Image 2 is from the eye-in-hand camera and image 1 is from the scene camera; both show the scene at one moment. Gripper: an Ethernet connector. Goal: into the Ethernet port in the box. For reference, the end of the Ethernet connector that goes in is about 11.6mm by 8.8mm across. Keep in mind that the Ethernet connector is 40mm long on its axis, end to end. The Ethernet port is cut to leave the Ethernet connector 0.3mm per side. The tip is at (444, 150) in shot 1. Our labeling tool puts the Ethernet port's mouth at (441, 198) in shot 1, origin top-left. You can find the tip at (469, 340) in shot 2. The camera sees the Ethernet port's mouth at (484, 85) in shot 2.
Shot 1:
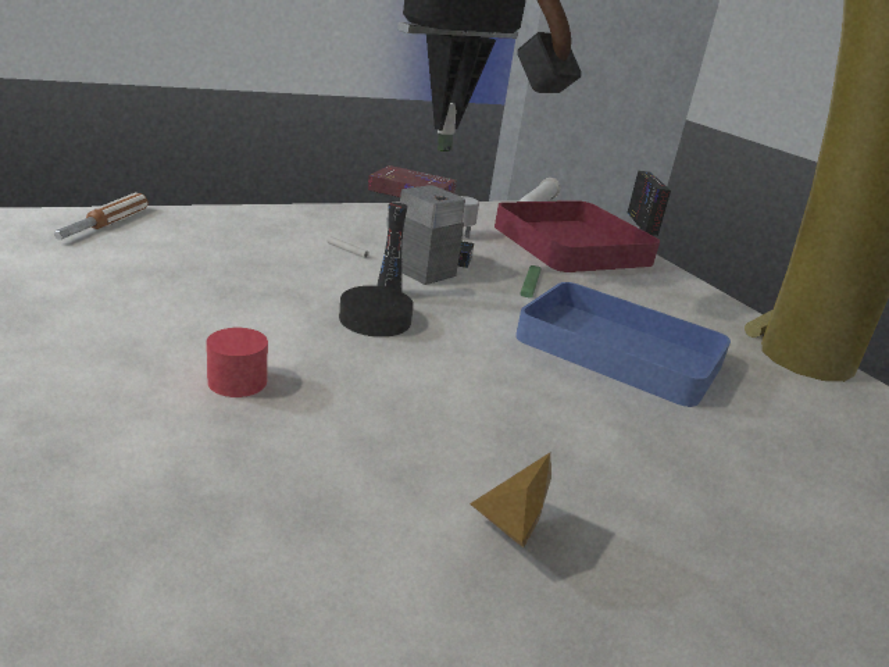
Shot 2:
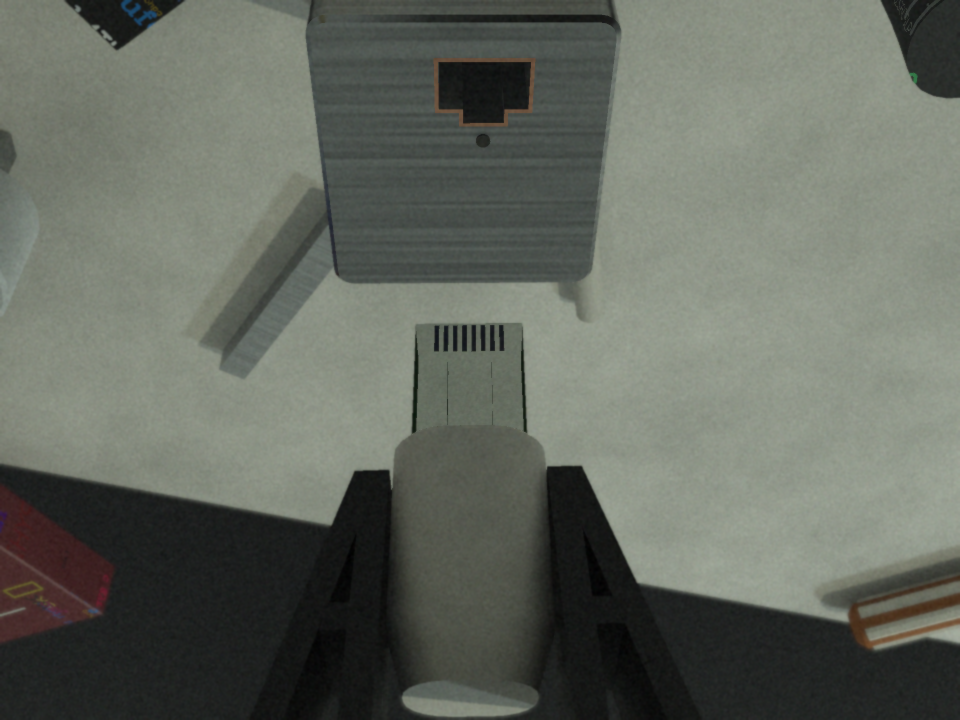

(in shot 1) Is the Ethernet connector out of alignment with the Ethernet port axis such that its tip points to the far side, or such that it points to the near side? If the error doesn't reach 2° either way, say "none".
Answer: Near side
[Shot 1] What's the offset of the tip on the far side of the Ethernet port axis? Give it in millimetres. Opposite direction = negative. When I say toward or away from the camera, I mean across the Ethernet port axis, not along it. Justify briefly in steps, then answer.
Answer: Shot 1: tip at (444, 150), Ethernet port at (441, 198)
Shot 2: tip at (469, 340), Ethernet port at (484, 85)
Let g be the gap along the axis, d the offset away from shot 1's camera, and s the offset to the right in shot 1
s ≈ -3.0 mm
In shot 1 it looks 41.4 mm out along the axis: 0.96 g + 0.28 d = 41.4
In shot 2 it looks -3.0 mm across the axis (right is positive): -0.77 d - 0.63 s = -3.0
Solving: g = 41.3 mm, d = 6.4 mm
Final answer: +6.4
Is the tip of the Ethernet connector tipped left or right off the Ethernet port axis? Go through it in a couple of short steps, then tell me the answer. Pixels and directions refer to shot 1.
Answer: Tip at (444, 150)
20 mm back along its center line: (446, 127)
If it were straight, that would be at (447, 127)
The difference has a component of 1.5 px left
At about 1.15 px/mm, that's 1.5 / 1.15 = 1.3 mm
Its tail end leans asin(1.3 / 20) = 4° that way, so its tip points right
Final answer: Right
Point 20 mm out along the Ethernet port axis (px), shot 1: (444, 176)
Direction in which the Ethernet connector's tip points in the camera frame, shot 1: [-0.06, 0.92, 0.39]
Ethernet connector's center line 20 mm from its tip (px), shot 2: (469, 498)
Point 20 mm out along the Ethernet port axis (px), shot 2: (488, 176)
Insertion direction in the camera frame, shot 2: [-0.02, -0.73, 0.68]
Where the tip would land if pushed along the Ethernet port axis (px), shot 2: (464, 126)
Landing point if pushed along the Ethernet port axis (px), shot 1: (438, 196)
